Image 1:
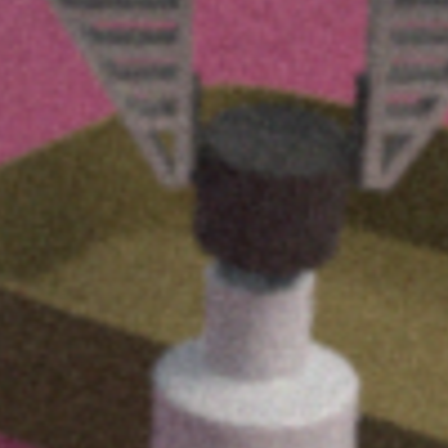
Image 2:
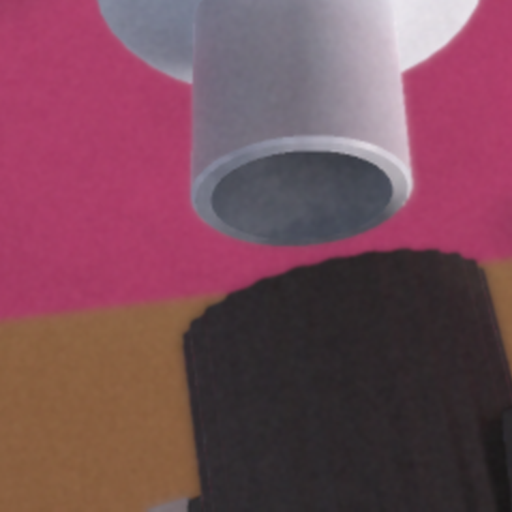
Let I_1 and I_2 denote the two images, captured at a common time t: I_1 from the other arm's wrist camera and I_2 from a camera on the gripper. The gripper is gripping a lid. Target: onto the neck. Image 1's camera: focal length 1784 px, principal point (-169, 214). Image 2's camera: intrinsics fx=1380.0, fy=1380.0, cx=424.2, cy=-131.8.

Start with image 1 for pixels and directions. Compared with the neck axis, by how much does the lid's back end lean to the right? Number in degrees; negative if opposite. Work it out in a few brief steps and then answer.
Leading end at (264, 236)
10 mm back along its center line: (272, 182)
If it were straight, that would be at (267, 177)
The difference has a component of 5.2 px to the right
At about 6.63 px/mm, that's 5.2 / 6.63 = 0.8 mm
Its back end leans asin(0.8 / 10) = 5° that way, so its leading end points to the left
Answer: 5
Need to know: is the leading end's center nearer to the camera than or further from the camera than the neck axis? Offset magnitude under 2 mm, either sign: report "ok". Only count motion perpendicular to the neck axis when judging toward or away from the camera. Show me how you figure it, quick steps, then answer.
Image 1: leading end at (264, 236), neck at (259, 271)
Image 2: leading end at (336, 312), neck at (302, 197)
Let g be the gap along the axis, d the offset away from image 1's camera, and s the offset to the right in image 1
s ≈ 0.5 mm
In image 1 it looks 5.5 mm out along the axis: 0.91 g + 0.41 d = 5.5
In image 2 it looks 8.4 mm out along the axis: 0.88 g - 0.43 d - 0.21 s = 8.4
Solving: g = 7.8 mm, d = -3.9 mm
Answer: Nearer
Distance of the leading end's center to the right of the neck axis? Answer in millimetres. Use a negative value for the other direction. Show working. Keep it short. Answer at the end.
Leading end at (264, 236), neck at (259, 271)
Gap along the axis ≈ 7.8 mm
Pushed straight on, it lands at (262, 281)
Its miss has a component of 3.2 px to the right
Scale that way ≈ 6.41 px/mm
Offset = 3.2 / 6.41 = 0.5 mm
Answer: 0.5
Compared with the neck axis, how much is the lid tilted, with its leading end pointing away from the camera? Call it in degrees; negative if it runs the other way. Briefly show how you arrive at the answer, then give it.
If it were straight, the lid would be seen about 67° from end-on
It's seen about 58° from end-on
Its back end leans 67 - 58 = 9° nearer to the camera, so its leading end points further from the camera
Answer: 9
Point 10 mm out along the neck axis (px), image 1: (262, 214)
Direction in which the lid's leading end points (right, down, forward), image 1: [0.01, 0.85, 0.52]
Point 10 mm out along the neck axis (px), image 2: (308, 324)
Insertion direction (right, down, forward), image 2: [-0.10, -0.75, 0.66]
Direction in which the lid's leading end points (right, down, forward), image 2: [-0.22, -0.79, 0.57]
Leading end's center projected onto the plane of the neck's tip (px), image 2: (331, 216)
